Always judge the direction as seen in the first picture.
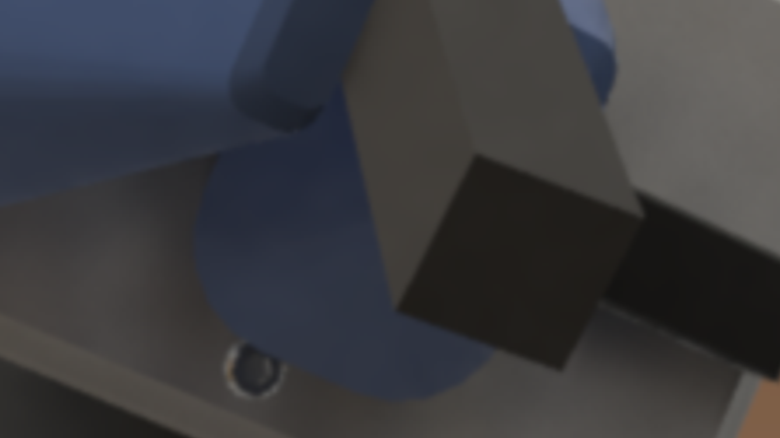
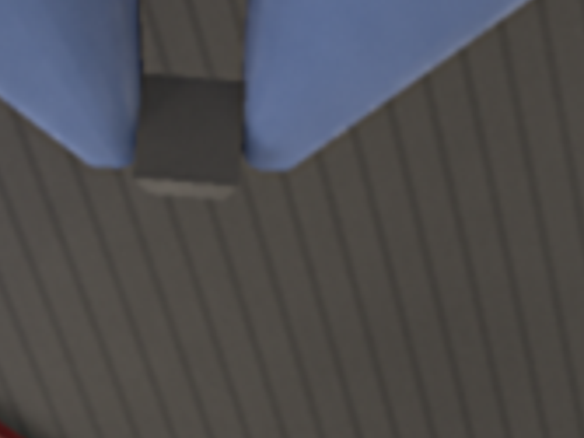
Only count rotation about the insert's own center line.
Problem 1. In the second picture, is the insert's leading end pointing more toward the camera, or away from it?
Away
